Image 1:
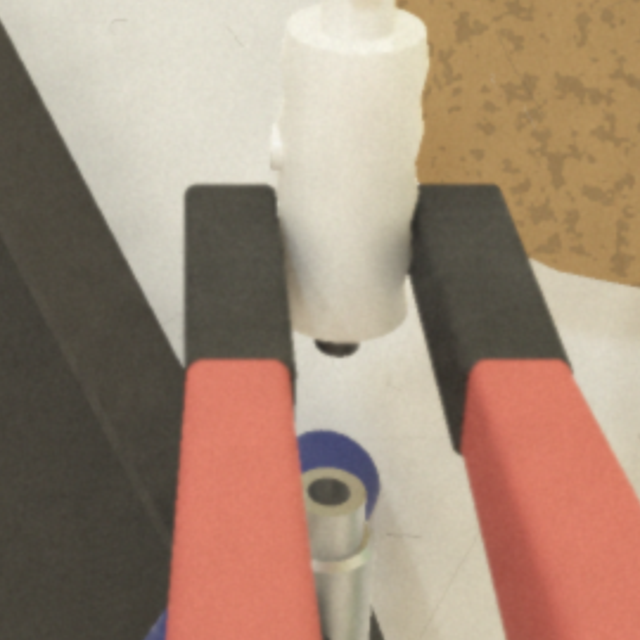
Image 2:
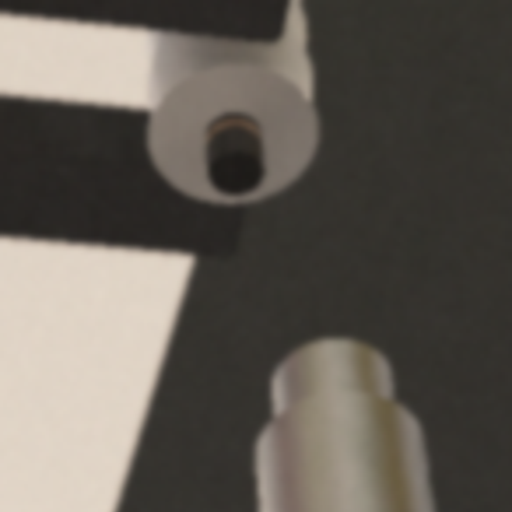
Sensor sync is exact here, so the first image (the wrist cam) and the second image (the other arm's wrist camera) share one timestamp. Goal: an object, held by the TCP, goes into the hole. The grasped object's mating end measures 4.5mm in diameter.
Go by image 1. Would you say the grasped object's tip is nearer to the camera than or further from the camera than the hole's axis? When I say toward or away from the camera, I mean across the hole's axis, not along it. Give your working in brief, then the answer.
Image 1: leading end at (337, 344), hole at (328, 491)
Image 2: leading end at (236, 174), hole at (332, 383)
Let g be the gap along the axis, d the offset away from image 1's camera, and s the offset to the right in image 1
s ≈ 0.0 mm
In image 1 it looks 14.2 mm out along the axis: 0.77 g + 0.64 d = 14.2
In image 2 it looks -5.4 mm across the axis (right is positive): 0.99 d + 0.16 s = -5.4
Solving: g = 23.0 mm, d = -5.5 mm
Answer: Nearer

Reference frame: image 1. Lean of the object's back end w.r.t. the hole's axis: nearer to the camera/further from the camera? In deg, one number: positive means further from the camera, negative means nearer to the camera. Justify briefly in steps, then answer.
If it were straight, the object would be seen about 56° from end-on
It's seen about 56° from end-on
Its back end leans 56 - 56 = 0°
Answer: 0
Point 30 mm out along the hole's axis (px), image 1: (342, 256)
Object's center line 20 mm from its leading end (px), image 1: (347, 165)
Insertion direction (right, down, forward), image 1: [0.00, 0.88, 0.48]
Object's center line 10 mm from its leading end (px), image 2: (230, 95)
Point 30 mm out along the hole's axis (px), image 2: (301, 118)
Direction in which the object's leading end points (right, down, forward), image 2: [0.02, 0.75, -0.66]
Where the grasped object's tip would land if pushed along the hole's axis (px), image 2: (253, 384)
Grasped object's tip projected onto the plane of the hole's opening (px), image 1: (326, 525)

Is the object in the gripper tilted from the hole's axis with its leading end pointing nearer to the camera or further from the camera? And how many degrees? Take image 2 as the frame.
0°
